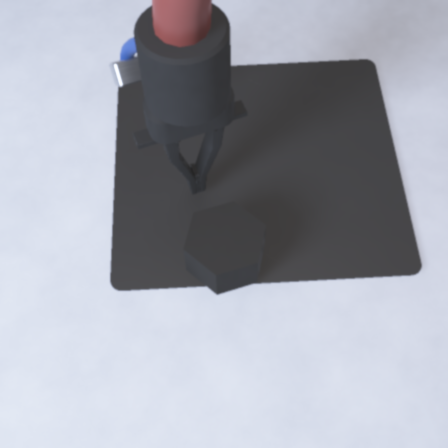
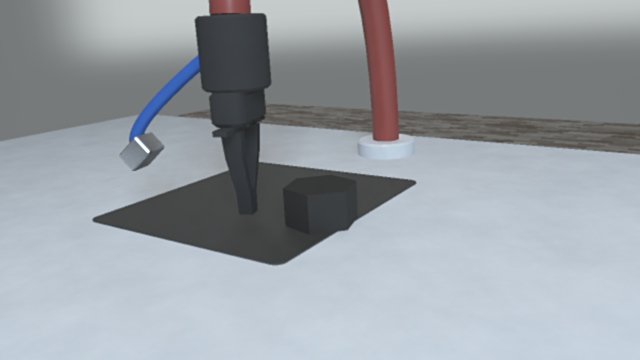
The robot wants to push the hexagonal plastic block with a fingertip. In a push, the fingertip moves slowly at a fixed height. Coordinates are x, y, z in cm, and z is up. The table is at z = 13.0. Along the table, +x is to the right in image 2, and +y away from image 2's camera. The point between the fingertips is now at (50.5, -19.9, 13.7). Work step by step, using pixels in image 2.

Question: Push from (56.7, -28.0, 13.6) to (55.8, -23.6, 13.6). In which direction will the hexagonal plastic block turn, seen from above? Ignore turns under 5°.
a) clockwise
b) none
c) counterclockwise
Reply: Center of mass: (321, 203)
Path: (302, 236) to (295, 221)
Looking along the push, its line passes 2.9 cm left of the center of mass.
Pushing on the left turns it clockwise.
Answer: a
